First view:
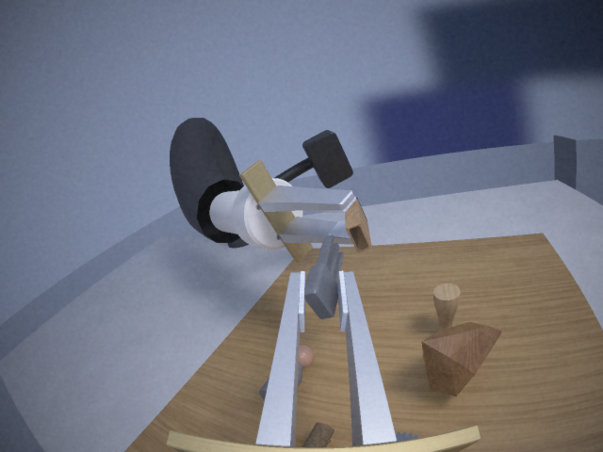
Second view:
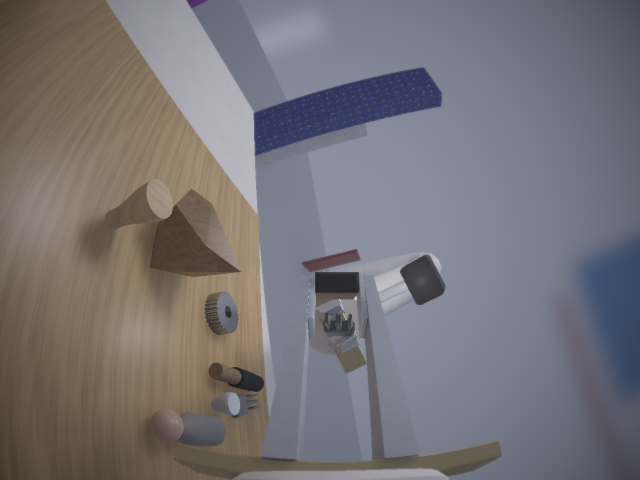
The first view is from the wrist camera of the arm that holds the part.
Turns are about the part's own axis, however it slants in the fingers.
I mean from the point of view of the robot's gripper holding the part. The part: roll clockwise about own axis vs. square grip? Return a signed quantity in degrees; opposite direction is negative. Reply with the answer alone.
-29
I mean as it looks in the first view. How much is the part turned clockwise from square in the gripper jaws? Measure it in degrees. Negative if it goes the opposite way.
-29
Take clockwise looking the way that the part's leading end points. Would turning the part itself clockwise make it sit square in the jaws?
yes
